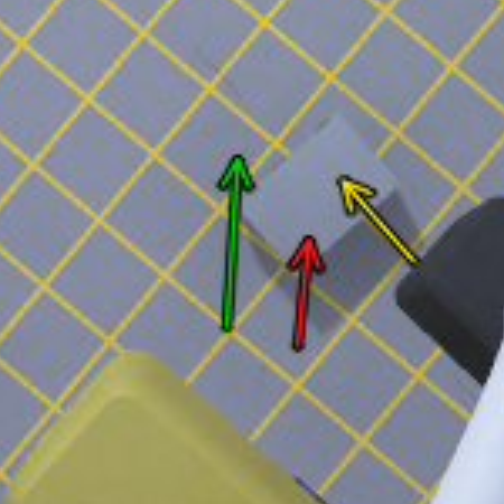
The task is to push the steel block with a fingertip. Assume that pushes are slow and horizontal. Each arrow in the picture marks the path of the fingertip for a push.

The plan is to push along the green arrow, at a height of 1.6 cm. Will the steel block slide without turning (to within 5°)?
No
